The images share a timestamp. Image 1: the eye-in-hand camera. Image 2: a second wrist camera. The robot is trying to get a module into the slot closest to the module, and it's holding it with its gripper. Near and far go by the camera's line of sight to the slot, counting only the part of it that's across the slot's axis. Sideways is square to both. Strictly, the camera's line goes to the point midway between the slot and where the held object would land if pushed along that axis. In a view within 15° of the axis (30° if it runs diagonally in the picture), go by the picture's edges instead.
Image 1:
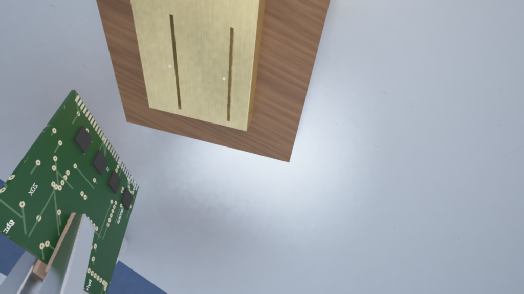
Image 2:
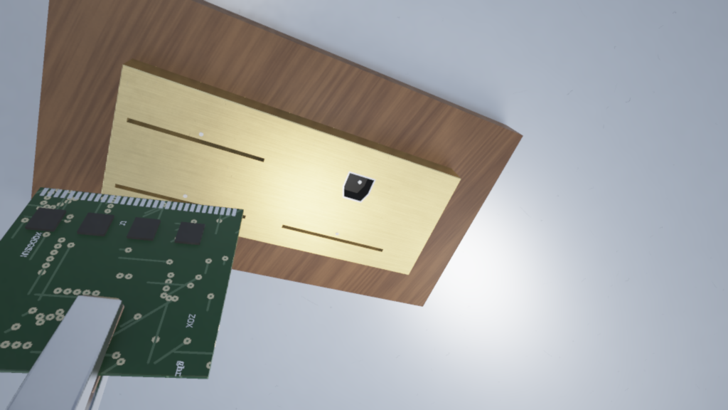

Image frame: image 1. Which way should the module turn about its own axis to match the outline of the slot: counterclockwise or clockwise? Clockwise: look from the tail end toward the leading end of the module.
clockwise

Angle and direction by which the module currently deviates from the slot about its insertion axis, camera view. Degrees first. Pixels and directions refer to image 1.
13° counterclockwise

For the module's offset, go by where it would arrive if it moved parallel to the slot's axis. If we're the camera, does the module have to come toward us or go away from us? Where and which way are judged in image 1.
toward us

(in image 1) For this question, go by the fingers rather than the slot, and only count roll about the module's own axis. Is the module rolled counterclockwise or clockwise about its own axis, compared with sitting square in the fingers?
counterclockwise
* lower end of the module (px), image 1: [110, 145]
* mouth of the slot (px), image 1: [176, 67]
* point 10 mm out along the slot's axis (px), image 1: [168, 74]
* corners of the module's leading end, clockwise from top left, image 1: [73, 92], [76, 91], [138, 185], [135, 185]
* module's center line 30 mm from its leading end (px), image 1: [88, 196]
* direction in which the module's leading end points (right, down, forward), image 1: [-0.06, -0.70, 0.71]
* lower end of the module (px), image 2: [147, 199]
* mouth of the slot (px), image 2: [199, 141]
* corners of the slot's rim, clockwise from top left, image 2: [128, 118], [263, 158], [262, 162], [127, 122]
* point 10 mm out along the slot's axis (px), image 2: [196, 148]
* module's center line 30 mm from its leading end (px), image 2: [114, 270]
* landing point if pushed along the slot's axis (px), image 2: [182, 133]
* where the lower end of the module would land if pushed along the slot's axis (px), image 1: [175, 78]
